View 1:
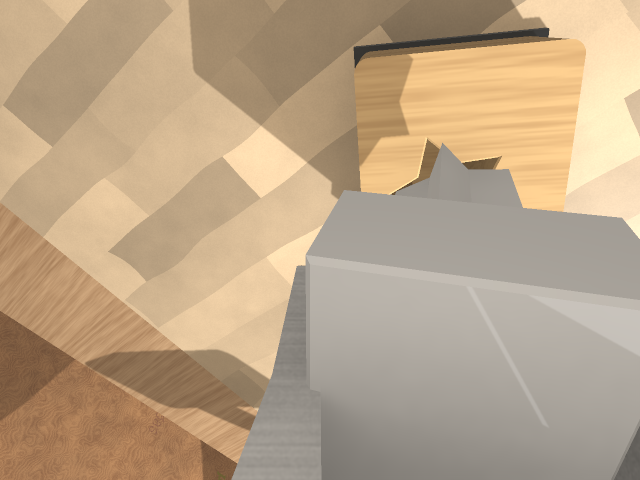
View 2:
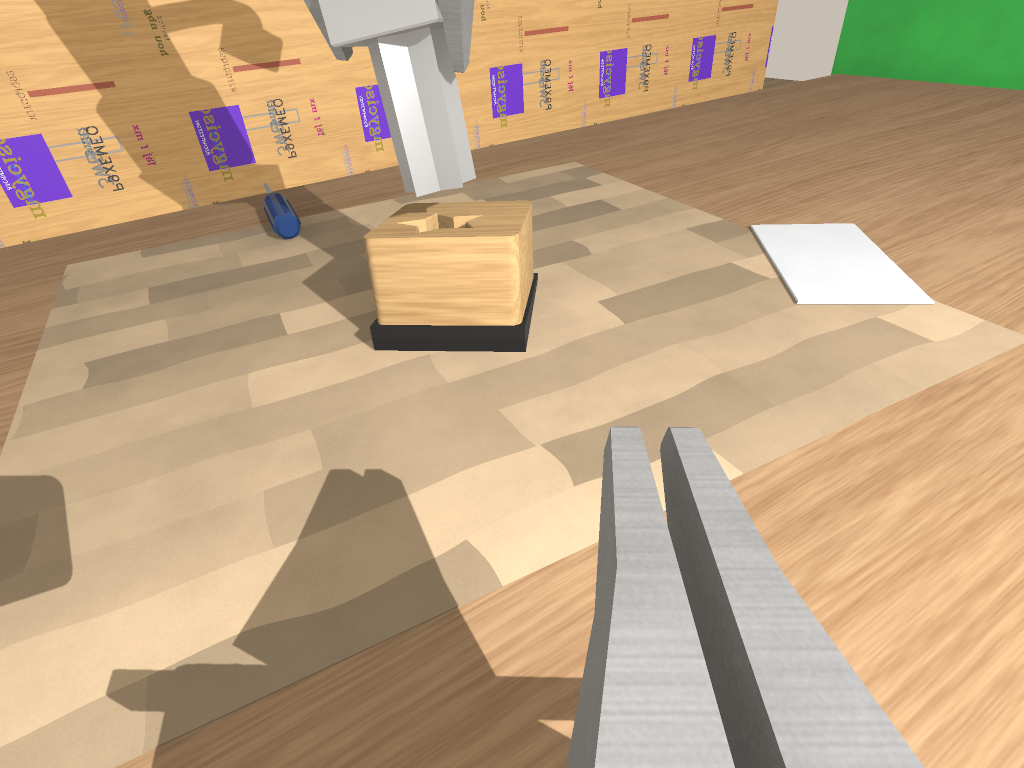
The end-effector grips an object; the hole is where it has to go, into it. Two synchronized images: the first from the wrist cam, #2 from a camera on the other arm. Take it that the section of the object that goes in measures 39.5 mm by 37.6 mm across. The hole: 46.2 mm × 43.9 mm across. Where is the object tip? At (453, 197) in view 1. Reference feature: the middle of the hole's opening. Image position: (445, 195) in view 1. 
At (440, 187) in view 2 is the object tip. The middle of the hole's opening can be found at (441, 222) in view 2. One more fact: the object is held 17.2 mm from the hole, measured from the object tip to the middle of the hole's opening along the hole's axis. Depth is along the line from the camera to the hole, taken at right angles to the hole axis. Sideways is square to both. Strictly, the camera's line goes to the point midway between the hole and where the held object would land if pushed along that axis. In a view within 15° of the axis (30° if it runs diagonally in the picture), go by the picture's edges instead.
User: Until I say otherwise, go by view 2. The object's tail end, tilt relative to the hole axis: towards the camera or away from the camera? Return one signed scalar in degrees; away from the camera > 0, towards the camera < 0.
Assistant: 1
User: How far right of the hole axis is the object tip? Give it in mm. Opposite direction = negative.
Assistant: 2
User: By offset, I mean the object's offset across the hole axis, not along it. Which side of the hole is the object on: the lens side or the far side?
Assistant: the far side
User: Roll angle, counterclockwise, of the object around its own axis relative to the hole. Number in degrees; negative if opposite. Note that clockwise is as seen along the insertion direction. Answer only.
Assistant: -6
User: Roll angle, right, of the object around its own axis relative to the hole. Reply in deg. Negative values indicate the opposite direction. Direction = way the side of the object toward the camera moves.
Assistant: -6
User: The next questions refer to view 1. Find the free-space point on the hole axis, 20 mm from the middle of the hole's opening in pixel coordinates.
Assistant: (453, 213)
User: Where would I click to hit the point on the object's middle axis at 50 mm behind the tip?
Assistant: (454, 264)
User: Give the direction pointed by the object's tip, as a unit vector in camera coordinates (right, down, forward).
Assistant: [0.25, -0.44, 0.86]
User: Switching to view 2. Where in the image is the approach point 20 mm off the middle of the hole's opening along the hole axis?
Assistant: (437, 183)
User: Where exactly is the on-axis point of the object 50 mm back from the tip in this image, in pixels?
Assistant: (417, 83)
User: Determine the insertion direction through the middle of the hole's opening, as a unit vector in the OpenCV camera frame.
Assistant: [0.05, 0.87, 0.49]
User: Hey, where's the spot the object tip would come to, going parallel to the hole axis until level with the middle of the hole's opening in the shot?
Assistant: (443, 219)
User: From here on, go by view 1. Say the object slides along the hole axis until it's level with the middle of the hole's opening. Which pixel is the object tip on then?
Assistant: (447, 182)
